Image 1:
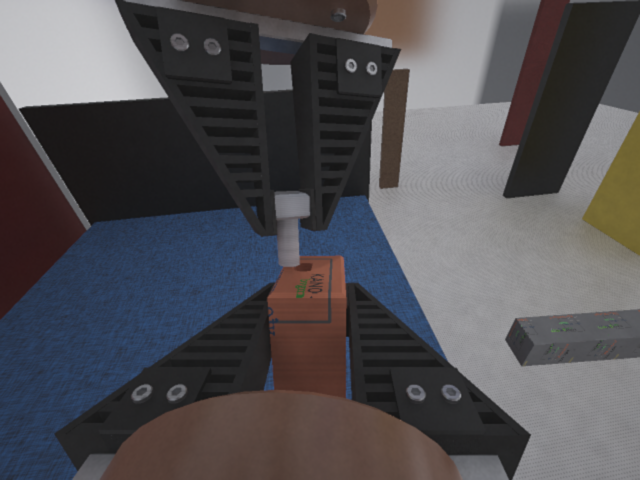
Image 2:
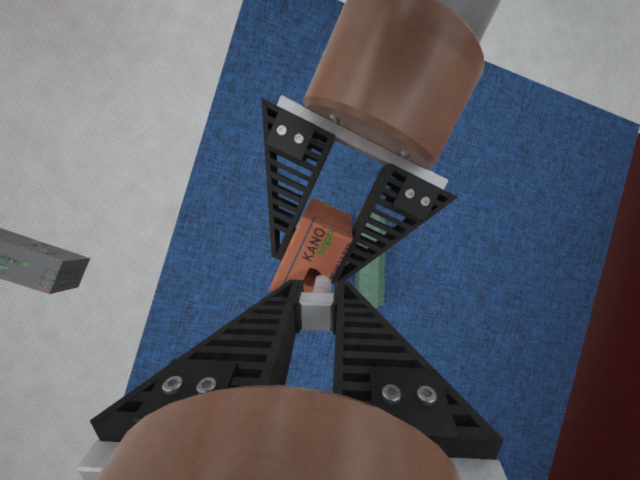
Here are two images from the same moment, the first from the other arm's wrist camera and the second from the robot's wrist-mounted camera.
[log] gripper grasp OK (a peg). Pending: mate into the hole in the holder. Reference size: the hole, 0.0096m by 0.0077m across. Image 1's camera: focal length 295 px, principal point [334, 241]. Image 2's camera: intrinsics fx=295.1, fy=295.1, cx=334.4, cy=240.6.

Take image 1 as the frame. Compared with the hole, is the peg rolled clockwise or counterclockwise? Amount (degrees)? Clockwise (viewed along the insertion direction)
25 degrees counterclockwise
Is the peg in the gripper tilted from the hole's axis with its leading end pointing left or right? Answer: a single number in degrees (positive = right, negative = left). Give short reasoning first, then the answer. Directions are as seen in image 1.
Leading end at [290, 263]
20 mm back along its center line: [287, 212]
If it were straight, that would be at [287, 212]
The difference has a component of 0.0 px right
At about 2.71 px/mm, that's 0.0 / 2.71 = 0.0 mm
Its tail end leans asin(0.0 / 20) = 0° that way
So: 0
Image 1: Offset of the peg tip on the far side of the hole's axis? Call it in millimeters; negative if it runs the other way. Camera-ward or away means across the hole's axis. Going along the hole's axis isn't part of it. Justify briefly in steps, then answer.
Image 1: leading end at [290, 263], hole at [304, 267]
Image 2: leading end at [321, 284], hole at [311, 277]
Let g be the gap along the axis, d the offset away from image 1's camera, and s the offset to the right in image 1
s ≈ -5.5 mm
In image 1 it looks 1.7 mm out along the axis: 0.94 g + 0.34 d + 0.01 s = 1.7
In image 2 it looks 1.8 mm out along the axis: 0.45 g + 0.89 d - 0.05 s = 1.8
Solving: g = 1.5 mm, d = 0.9 mm
So: 0.9
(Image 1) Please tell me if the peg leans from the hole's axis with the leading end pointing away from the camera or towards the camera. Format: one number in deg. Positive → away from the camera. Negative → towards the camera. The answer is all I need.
0
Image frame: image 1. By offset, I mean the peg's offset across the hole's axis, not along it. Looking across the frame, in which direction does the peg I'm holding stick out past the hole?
To the left.
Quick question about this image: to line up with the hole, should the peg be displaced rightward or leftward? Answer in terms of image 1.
It should be displaced rightward.
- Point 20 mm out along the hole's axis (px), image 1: [303, 216]
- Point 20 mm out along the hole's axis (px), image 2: [305, 299]
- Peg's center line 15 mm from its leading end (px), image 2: [318, 301]
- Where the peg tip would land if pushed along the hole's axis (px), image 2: [322, 282]
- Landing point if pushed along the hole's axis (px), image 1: [290, 266]
